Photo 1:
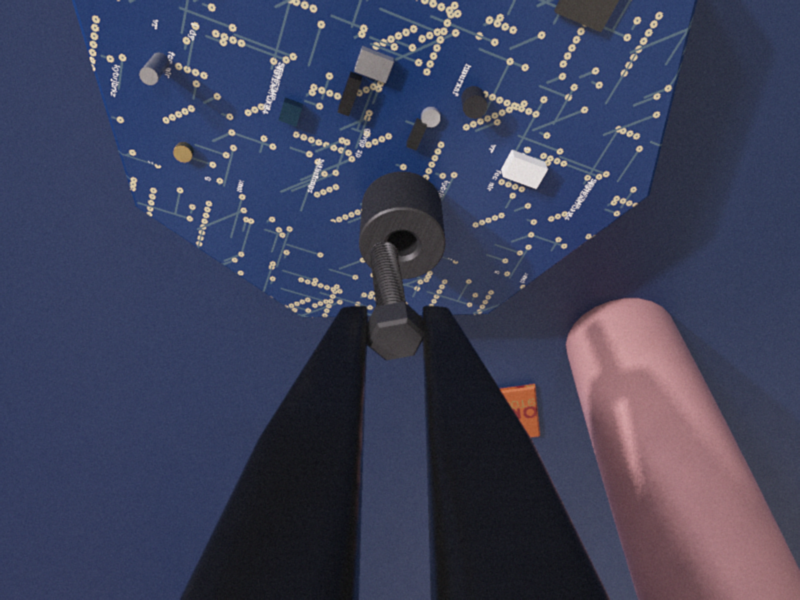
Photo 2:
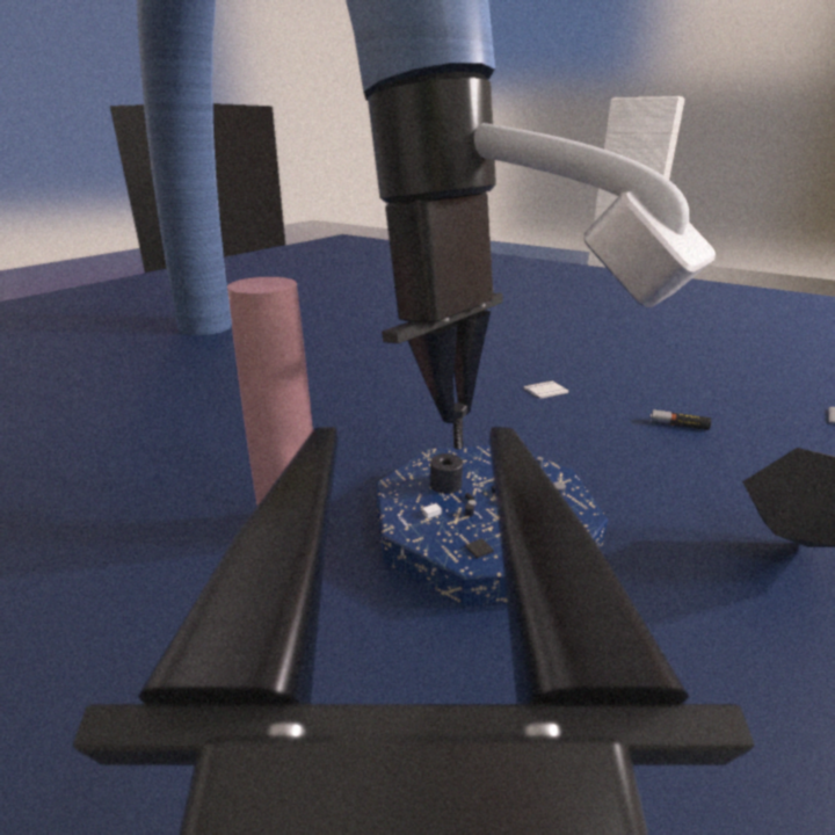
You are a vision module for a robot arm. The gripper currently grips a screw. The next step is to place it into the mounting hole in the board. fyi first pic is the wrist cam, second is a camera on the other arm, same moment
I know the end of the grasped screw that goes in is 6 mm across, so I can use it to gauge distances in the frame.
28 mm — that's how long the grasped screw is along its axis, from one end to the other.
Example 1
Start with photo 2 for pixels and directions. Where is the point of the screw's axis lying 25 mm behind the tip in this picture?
(457, 410)
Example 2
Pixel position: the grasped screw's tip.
(458, 447)
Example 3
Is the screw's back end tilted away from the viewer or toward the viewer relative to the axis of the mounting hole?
toward
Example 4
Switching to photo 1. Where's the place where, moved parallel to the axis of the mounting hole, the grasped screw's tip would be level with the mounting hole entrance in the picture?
(384, 226)
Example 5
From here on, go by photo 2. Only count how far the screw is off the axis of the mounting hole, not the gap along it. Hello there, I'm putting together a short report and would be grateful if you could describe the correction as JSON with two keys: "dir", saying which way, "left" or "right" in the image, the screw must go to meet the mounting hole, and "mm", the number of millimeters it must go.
{"dir": "left", "mm": 7}
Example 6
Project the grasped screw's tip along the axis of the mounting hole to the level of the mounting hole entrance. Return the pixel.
(457, 461)
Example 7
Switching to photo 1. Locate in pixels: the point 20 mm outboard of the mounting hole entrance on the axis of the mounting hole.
(403, 300)
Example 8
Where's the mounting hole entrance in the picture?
(402, 245)
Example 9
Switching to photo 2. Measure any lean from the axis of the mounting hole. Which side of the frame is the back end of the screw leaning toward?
Left
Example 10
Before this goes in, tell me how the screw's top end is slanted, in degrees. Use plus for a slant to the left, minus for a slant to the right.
+3°
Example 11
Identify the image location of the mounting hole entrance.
(446, 461)
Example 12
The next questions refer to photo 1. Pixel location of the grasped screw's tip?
(383, 252)
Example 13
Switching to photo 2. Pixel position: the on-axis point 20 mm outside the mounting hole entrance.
(447, 432)
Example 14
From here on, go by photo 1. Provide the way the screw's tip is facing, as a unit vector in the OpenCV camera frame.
[-0.10, -0.63, 0.77]
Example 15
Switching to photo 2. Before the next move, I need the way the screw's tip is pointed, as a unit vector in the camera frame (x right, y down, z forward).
[0.06, 0.85, 0.52]
